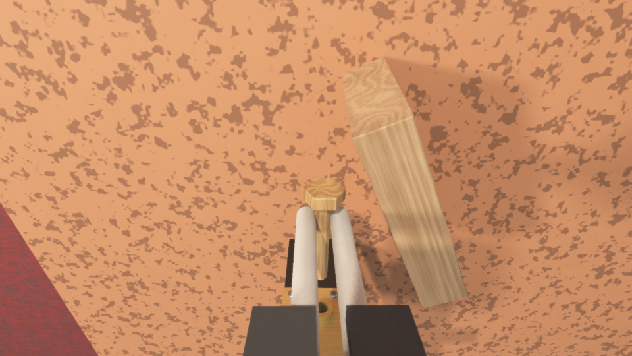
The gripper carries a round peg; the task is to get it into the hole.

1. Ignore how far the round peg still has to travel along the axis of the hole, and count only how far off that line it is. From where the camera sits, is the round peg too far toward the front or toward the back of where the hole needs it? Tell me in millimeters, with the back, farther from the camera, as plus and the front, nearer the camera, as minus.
+7.6 mm
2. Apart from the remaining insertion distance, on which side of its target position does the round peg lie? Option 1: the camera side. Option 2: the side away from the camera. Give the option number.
2
